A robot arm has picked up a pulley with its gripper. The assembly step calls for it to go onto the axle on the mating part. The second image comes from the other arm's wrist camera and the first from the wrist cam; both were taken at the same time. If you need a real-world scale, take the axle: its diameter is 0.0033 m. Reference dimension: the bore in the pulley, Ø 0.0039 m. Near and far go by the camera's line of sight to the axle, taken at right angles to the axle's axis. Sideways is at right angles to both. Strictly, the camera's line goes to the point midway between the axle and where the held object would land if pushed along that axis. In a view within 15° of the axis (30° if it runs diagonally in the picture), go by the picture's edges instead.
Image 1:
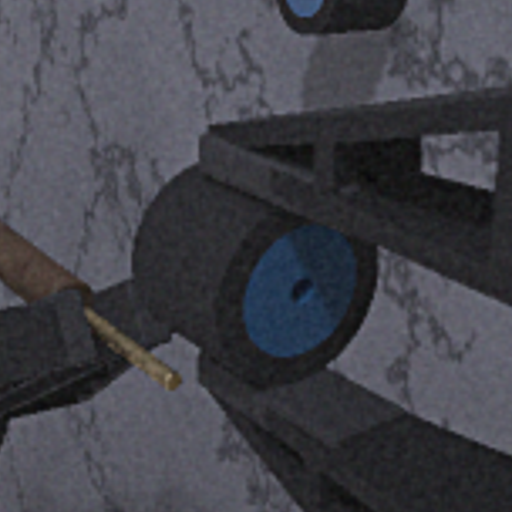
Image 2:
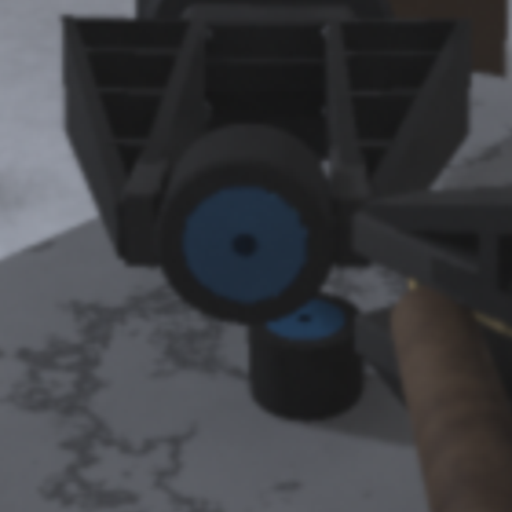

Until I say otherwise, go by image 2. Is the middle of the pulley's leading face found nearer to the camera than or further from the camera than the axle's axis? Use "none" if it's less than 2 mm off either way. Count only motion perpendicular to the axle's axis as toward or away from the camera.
further

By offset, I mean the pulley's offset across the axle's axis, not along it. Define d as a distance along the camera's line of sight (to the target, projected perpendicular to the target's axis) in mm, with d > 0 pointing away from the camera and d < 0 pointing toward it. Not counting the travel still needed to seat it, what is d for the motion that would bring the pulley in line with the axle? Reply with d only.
-3

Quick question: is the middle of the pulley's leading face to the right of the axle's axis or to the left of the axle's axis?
left
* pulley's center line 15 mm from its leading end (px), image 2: (248, 214)
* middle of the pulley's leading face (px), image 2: (244, 245)
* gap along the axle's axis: 0.003 m
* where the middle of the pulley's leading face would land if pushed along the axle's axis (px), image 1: (196, 237)
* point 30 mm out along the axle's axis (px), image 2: (390, 170)
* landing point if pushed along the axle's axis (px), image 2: (243, 253)
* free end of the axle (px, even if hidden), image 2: (406, 226)
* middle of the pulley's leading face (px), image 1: (209, 244)
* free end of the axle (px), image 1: (174, 382)

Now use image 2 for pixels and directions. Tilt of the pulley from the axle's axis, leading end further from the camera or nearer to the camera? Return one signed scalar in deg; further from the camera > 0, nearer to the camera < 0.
0
